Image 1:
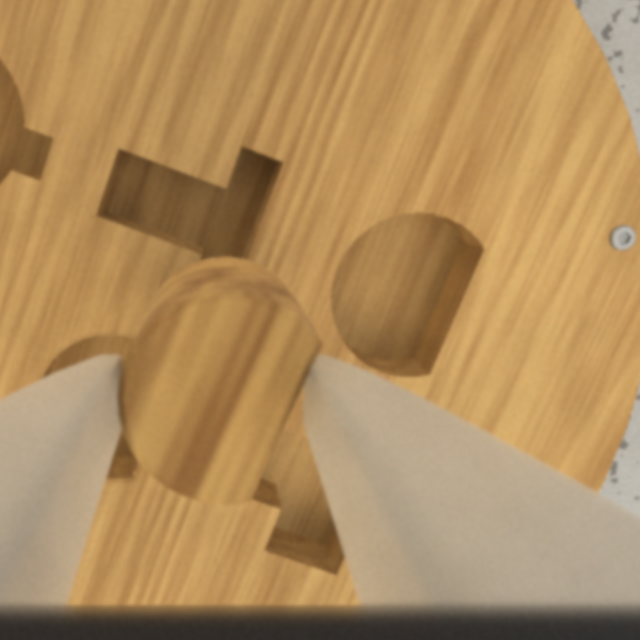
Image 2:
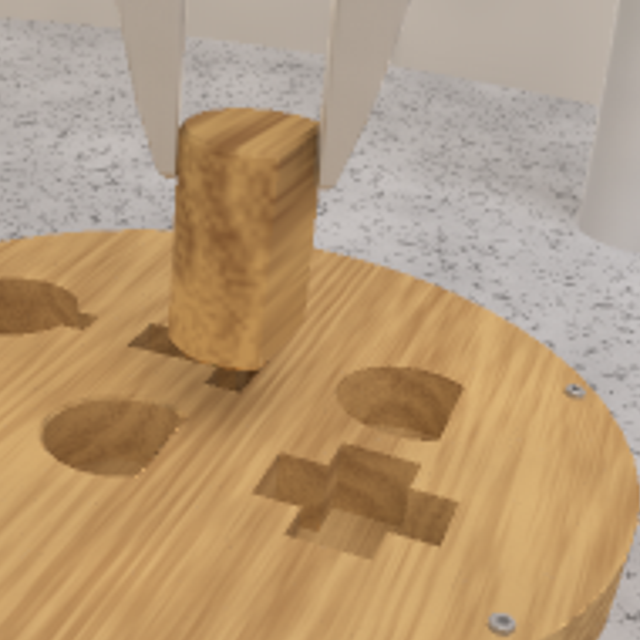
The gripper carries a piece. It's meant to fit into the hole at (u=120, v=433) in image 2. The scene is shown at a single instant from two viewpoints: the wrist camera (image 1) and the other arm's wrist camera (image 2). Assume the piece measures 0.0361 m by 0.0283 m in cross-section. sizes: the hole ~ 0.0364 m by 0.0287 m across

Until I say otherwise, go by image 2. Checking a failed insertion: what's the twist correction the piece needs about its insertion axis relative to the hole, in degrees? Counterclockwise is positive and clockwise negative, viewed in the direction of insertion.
2.6°

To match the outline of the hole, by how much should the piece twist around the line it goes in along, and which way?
Anticlockwise, 2.6°.

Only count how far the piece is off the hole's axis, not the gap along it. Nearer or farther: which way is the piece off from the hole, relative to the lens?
Farther

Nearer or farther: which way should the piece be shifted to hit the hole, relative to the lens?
Nearer

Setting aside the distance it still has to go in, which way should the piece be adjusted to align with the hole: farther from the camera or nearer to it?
Nearer

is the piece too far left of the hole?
no

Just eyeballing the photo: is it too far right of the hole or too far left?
It's too far right.
